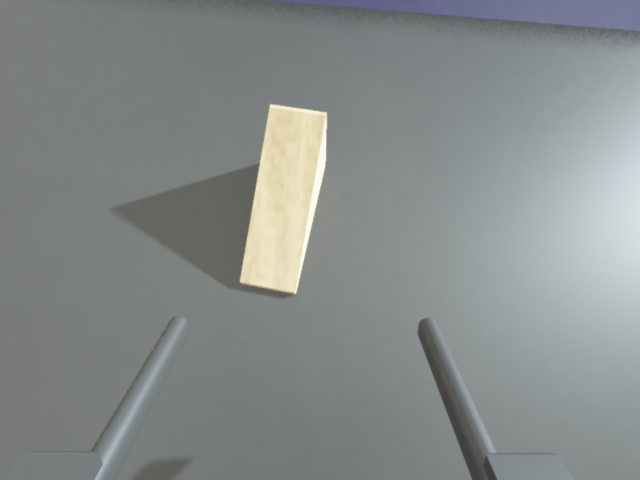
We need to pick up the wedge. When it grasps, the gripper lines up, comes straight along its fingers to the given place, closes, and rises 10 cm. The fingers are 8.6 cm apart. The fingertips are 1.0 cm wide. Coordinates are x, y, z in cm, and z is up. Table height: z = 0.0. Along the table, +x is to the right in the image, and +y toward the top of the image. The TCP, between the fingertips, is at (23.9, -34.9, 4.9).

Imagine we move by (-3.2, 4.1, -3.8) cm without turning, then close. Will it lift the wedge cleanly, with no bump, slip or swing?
No

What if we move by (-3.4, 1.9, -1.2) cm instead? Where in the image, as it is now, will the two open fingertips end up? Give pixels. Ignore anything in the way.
(123, 287) and (325, 288)

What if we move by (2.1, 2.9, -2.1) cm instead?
(258, 272) and (443, 273)
